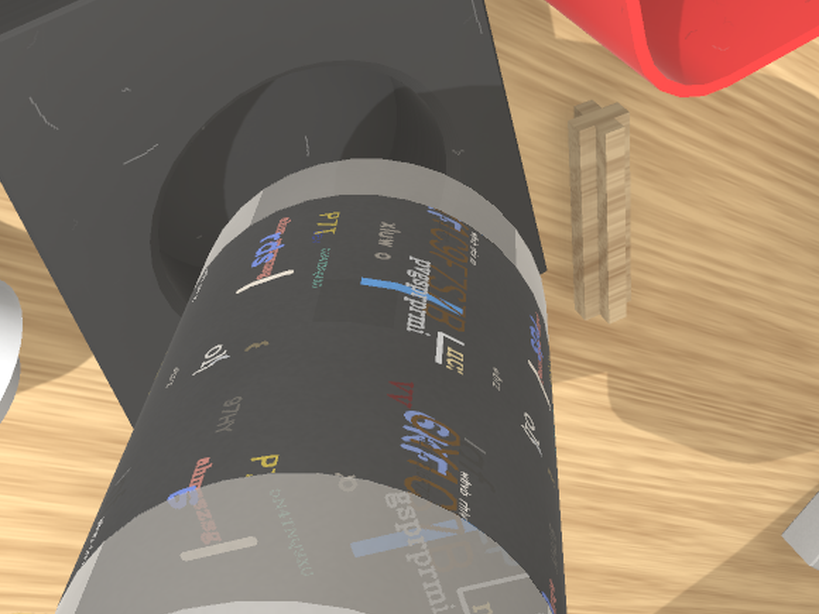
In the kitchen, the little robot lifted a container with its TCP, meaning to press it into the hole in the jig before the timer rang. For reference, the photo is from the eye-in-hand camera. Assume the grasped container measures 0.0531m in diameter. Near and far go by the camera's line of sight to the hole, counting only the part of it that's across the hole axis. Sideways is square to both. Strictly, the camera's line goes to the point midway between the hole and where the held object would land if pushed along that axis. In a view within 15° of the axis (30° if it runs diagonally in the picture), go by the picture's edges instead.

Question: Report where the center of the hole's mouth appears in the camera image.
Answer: (314, 210)

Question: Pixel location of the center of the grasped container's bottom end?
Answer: (373, 312)

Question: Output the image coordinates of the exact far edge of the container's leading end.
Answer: (440, 437)

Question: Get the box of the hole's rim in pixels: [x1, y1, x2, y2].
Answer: [162, 71, 450, 339]

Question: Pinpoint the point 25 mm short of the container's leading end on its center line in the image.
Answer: (358, 401)

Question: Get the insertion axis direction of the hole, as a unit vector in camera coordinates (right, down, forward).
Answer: [-0.49, -0.46, 0.74]

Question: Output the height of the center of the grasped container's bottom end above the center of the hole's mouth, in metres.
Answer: 0.0336

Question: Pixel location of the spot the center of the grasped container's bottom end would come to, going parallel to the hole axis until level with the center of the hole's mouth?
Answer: (290, 201)

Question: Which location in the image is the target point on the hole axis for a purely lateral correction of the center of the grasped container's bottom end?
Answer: (398, 320)

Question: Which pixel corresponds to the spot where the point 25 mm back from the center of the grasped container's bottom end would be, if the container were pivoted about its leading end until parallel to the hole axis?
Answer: (449, 413)

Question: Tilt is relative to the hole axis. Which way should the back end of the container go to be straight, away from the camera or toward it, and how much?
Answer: Away from the camera, 24.3 degrees.

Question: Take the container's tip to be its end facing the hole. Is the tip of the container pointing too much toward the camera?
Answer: No

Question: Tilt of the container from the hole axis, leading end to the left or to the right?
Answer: Right

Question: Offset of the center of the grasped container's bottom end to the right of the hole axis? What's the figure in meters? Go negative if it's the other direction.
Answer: -0.0023

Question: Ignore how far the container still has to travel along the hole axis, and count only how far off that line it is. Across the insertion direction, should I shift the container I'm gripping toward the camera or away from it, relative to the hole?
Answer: I should shift it away from the camera.

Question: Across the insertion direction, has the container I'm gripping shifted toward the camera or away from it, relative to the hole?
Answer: It has shifted toward the camera.
